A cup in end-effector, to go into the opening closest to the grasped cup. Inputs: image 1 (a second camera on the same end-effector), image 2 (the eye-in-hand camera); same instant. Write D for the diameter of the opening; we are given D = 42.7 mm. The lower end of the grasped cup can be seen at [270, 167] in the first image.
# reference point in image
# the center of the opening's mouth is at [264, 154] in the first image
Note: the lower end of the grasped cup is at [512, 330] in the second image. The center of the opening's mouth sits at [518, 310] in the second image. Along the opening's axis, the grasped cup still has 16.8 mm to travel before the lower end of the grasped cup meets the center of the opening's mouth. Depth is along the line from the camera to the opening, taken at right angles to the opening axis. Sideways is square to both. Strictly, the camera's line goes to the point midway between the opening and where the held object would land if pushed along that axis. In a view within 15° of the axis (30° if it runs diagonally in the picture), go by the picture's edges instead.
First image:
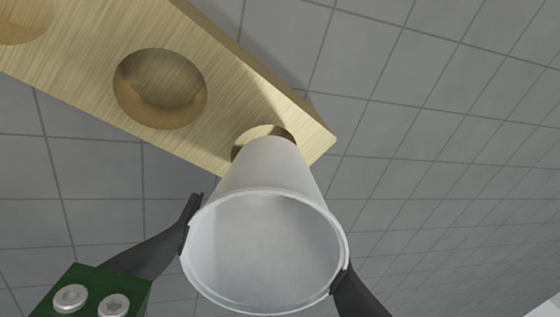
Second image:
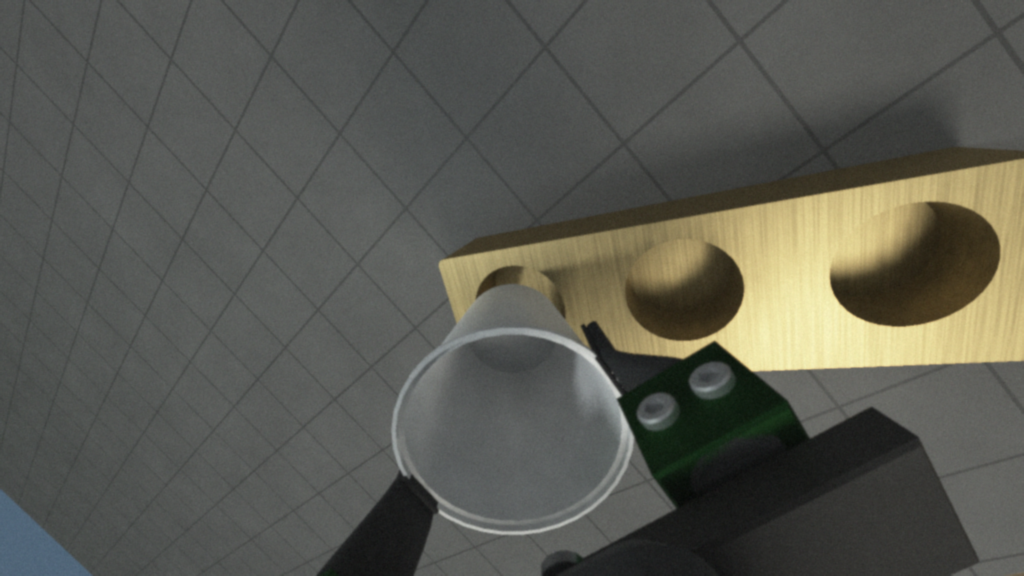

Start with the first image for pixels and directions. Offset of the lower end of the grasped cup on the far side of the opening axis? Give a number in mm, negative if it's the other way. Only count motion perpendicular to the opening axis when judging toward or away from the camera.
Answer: -3
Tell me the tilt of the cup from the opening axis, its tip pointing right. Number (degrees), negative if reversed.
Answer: 11
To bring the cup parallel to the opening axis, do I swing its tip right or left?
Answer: left
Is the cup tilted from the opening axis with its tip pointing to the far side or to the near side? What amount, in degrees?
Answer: far side, 15°
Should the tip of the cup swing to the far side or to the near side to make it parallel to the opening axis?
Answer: near side
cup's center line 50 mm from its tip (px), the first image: [266, 224]
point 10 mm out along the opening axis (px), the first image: [268, 164]
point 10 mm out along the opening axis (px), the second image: [512, 319]
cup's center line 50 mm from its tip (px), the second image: [512, 396]
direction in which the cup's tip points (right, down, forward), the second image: [0.00, -0.28, 0.96]
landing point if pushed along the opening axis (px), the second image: [523, 313]
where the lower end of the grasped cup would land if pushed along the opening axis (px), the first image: [264, 150]
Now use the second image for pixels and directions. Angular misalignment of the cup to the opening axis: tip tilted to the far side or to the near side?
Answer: far side
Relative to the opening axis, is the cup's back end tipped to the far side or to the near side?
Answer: near side
